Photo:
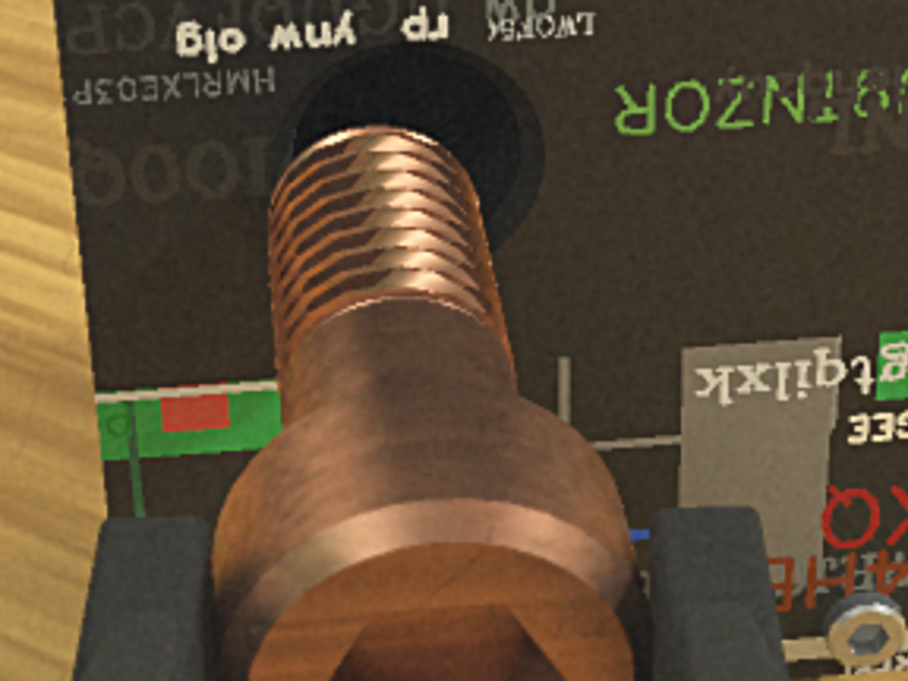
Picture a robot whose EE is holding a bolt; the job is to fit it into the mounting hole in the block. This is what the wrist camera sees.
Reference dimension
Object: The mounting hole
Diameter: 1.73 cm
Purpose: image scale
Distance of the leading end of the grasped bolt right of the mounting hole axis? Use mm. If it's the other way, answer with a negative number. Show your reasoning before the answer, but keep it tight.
Leading end at (371, 212), mounting hole at (408, 164)
Gap along the axis ≈ 1.6 mm
Pushed straight in, it lands at (370, 201)
Its miss has a component of 44.2 px left
Scale that way ≈ 13.37 px/mm
Offset = 44.2 / 13.37 = 3.3 mm
Answer: -3.3

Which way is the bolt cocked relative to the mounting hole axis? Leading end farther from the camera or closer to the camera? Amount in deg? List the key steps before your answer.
Leading end at (371, 212)
30 mm back along its center line: (407, 459)
If it were straight, that would be at (407, 452)
The difference has a component of 7.5 px farther from the camera
At about 12.91 px/mm, that's 7.5 / 12.91 = 0.6 mm
Its back end leans asin(0.6 / 30) = 1° that way, so its leading end points closer to the camera
Answer: 1° closer

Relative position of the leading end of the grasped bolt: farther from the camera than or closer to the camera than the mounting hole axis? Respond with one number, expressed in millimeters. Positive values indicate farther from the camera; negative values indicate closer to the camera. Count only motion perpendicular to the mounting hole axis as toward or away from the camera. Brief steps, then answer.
Leading end at (371, 212), mounting hole at (408, 164)
Gap along the axis ≈ 1.6 mm
Pushed straight in, it lands at (370, 201)
Its miss has a component of 30.2 px farther from the camera
Scale that way ≈ 11.6 px/mm
Offset = 30.2 / 11.6 = 2.6 mm
Answer: 2.6

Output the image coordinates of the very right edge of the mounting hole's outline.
(522, 145)

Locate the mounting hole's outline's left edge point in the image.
(294, 183)

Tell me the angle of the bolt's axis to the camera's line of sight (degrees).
32

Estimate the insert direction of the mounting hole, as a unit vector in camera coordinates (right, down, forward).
[-0.09, -0.44, 0.89]

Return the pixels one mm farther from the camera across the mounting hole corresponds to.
11.7
